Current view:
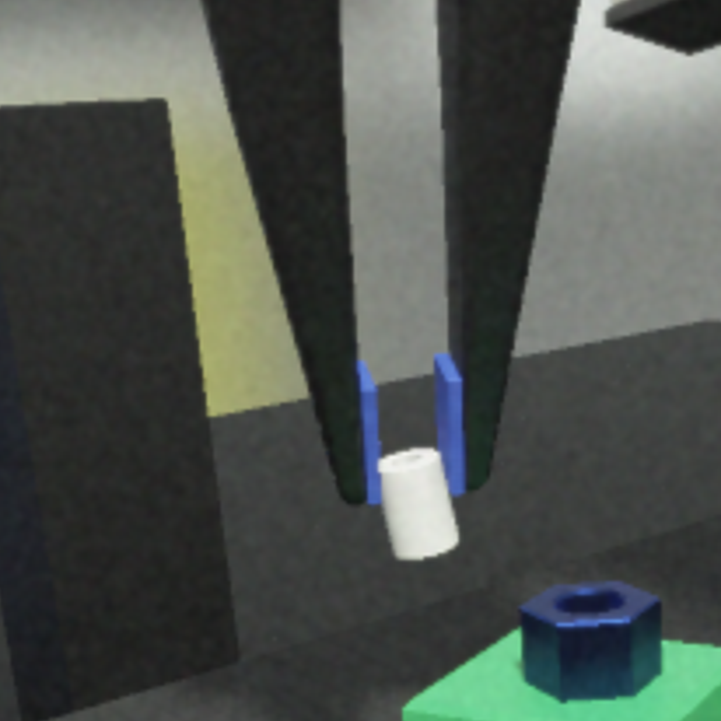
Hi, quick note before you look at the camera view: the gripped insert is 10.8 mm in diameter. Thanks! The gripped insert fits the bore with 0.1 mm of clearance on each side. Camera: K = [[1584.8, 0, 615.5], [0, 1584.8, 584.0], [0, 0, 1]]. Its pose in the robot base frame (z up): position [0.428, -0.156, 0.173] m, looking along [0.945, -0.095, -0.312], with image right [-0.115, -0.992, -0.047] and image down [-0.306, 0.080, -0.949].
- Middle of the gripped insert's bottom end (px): (426, 546)
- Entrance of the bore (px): (589, 601)
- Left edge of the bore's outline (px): (554, 603)
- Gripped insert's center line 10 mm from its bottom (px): (412, 488)
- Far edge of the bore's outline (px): (587, 590)
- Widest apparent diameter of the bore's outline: 70 px
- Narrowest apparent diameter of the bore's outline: 23 px
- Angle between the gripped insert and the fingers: 17°
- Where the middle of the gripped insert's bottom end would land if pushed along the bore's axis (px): (430, 585)
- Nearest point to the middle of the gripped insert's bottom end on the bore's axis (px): (587, 561)

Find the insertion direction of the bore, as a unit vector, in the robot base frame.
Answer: [0.00, 0.00, -1.00]

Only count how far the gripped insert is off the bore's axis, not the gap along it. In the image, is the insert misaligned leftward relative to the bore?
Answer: Yes

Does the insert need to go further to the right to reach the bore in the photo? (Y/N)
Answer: Y

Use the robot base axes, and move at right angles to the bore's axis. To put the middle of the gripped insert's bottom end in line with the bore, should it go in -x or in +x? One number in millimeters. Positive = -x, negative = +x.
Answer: 14.9

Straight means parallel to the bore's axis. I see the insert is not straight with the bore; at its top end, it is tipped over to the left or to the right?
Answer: It is tipped to the left.

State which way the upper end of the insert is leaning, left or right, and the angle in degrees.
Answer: Left, 8 degrees

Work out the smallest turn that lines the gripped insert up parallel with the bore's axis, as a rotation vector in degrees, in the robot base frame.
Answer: [8, 1, 0]

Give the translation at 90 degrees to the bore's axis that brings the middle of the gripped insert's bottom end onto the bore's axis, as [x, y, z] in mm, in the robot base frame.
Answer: [-14.9, -24.9, 0.0]

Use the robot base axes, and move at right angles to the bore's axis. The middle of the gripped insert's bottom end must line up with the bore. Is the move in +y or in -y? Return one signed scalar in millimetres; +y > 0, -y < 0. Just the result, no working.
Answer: -24.9

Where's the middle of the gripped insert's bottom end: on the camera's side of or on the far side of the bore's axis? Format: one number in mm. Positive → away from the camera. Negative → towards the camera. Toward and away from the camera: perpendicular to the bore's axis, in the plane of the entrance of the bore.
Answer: 14.2

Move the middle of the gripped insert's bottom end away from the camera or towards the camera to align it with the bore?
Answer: Towards
